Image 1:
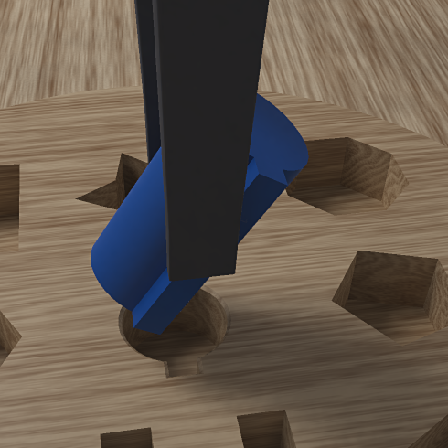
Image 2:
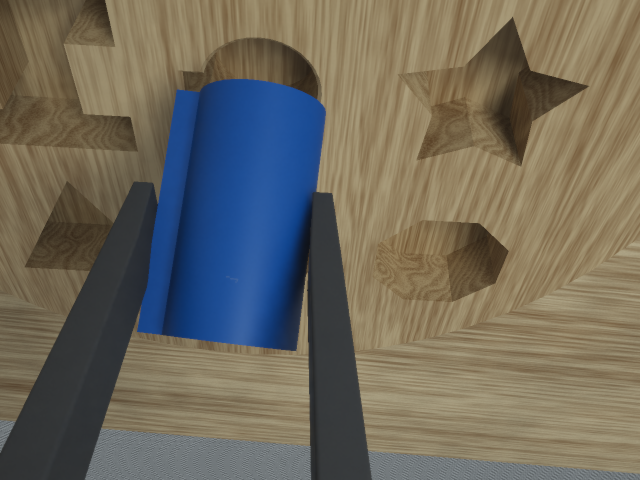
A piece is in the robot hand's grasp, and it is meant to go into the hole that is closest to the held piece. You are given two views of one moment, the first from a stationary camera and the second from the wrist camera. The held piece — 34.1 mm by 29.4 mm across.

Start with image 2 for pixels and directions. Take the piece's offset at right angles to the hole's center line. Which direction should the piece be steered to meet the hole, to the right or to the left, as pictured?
It should be steered to the left.

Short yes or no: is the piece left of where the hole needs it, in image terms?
No

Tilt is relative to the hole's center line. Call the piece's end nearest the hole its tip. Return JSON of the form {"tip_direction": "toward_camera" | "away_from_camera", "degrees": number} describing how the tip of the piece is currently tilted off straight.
{"tip_direction": "toward_camera", "degrees": 31}

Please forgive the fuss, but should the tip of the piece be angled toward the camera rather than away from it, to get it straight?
No

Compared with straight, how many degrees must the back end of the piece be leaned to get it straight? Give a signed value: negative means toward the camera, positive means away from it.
-31°

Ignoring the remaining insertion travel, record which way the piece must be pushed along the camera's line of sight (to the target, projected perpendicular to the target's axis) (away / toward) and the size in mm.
Away, 8.9 mm

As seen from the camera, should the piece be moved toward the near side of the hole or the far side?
far

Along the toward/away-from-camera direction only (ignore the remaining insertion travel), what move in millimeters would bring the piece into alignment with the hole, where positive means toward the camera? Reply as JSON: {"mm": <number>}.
{"mm": -8.9}
